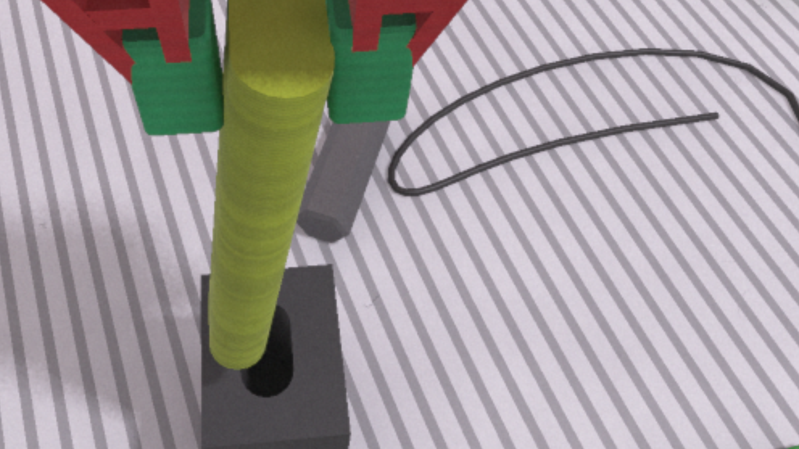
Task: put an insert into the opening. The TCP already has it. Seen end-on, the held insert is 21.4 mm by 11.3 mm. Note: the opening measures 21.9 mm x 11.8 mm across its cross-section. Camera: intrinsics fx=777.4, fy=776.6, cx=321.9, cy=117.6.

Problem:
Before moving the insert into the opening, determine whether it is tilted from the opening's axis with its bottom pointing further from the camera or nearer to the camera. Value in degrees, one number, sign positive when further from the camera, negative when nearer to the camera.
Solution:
2.1
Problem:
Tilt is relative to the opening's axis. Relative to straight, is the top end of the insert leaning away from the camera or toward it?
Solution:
It leans 2.1 degrees toward the camera.
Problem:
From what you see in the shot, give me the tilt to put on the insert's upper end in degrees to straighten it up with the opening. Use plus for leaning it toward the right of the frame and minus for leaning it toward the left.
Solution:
-7.3°
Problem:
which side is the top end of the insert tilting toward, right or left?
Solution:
right
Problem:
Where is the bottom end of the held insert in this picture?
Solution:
(237, 316)
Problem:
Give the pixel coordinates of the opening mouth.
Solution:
(266, 347)
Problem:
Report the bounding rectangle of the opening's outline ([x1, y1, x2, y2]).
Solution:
[239, 302, 293, 397]
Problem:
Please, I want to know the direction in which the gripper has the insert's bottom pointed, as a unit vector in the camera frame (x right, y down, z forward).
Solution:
[-0.14, 0.57, 0.81]
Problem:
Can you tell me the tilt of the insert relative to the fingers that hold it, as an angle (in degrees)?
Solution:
7.6
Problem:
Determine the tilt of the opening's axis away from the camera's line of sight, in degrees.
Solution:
19.7
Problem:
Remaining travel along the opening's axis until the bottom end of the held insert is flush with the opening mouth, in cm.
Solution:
2.00 cm
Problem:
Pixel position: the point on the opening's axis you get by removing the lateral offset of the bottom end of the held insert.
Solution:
(261, 314)
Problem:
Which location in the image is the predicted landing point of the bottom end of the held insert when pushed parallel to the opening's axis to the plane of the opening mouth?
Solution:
(244, 350)
